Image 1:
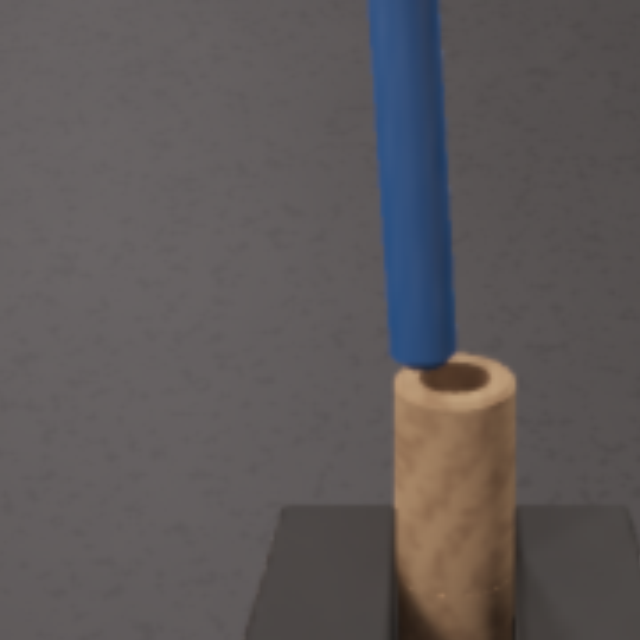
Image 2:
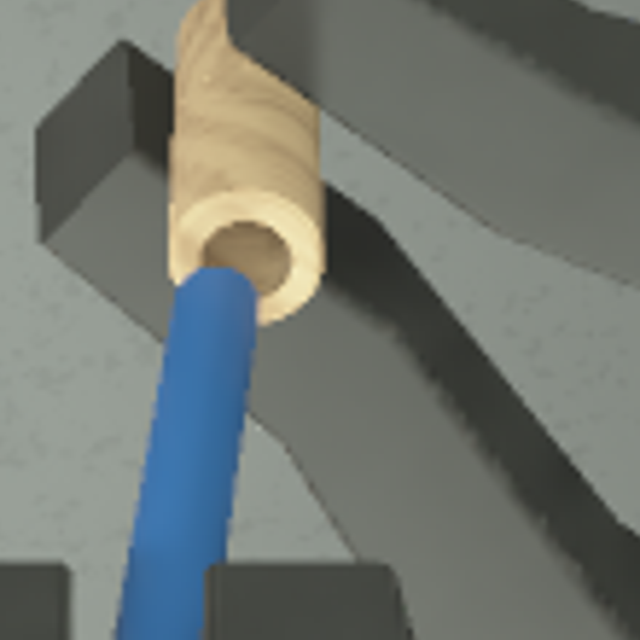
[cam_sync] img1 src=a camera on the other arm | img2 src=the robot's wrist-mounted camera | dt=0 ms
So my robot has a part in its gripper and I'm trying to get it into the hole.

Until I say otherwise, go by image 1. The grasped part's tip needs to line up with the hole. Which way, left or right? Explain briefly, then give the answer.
Tip at [424, 362], hole at [455, 377]
Gap along the axis ≈ 1.0 mm
Pushed straight in, it lands at [424, 376]
Its miss has a component of 30.7 px left
Scale that way ≈ 15.58 px/mm
Offset = 30.7 / 15.58 = 2.0 mm
=> Right
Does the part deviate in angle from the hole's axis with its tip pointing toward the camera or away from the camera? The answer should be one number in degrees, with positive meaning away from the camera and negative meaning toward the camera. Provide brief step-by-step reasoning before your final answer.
Tip at [424, 362]
20 mm back along its center line: [406, 59]
If it were straight, that would be at [422, 64]
The difference has a component of 5.5 px away from the camera
At about 5.08 px/mm, that's 5.5 / 5.08 = 1.1 mm
Its tail end leans asin(1.1 / 20) = 3° that way, so its tip points toward the camera
=> -3
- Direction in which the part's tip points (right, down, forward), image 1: [0.05, 0.94, 0.34]
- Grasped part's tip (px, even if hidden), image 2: [218, 296]
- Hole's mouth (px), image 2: [246, 261]
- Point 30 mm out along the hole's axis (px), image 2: [244, 615]
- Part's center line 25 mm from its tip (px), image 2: [172, 586]
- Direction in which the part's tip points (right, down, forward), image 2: [0.11, -0.46, 0.88]
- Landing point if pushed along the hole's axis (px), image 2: [218, 285]
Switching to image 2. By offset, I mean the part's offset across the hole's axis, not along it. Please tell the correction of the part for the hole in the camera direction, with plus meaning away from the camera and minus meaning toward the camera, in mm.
-1.4 mm
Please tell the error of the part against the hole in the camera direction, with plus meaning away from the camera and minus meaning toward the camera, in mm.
+1.4 mm
